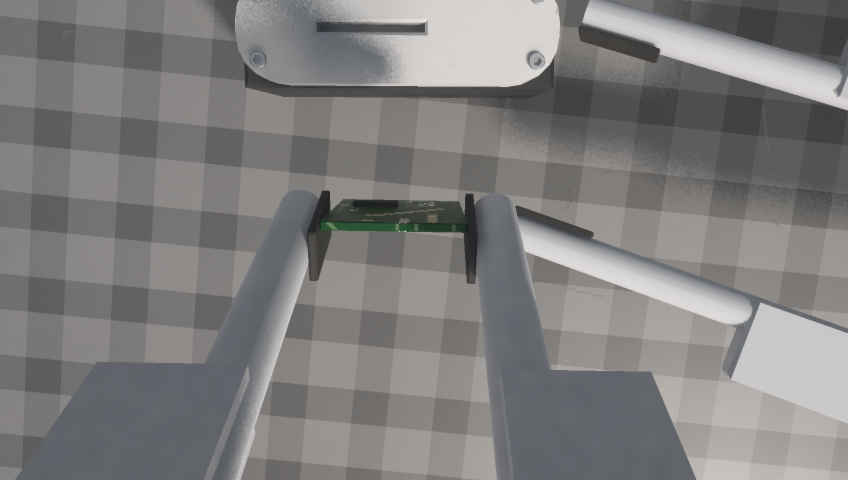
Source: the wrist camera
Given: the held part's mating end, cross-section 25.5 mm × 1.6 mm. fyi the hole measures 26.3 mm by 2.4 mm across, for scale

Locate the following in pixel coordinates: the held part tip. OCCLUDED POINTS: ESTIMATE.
(401, 203)
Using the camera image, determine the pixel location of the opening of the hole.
(370, 26)
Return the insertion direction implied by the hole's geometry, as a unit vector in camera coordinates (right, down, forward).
[-0.01, -0.14, 0.99]
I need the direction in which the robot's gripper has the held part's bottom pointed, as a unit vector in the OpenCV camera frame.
[-0.01, -0.15, 0.99]
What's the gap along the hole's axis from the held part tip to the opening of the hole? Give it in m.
Hard to tell from nearly end-on: about 0.018 to 0.039 m. A side view would settle it.
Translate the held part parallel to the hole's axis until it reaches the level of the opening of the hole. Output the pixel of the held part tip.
(404, 195)
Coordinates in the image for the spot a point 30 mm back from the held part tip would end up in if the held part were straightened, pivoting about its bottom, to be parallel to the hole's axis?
(395, 218)
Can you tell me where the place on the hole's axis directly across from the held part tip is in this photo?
(363, 13)
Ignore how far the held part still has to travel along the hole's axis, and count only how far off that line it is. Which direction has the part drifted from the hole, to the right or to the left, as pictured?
It has drifted to the right.
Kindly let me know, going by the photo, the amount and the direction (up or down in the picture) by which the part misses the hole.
Down, 41 mm
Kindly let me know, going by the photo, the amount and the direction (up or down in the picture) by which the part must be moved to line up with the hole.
Up, 41 mm
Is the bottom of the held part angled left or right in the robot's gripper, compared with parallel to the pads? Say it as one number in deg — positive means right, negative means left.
-1
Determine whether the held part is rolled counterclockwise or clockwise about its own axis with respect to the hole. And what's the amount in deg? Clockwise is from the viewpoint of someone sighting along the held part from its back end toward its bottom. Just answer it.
clockwise, 1°
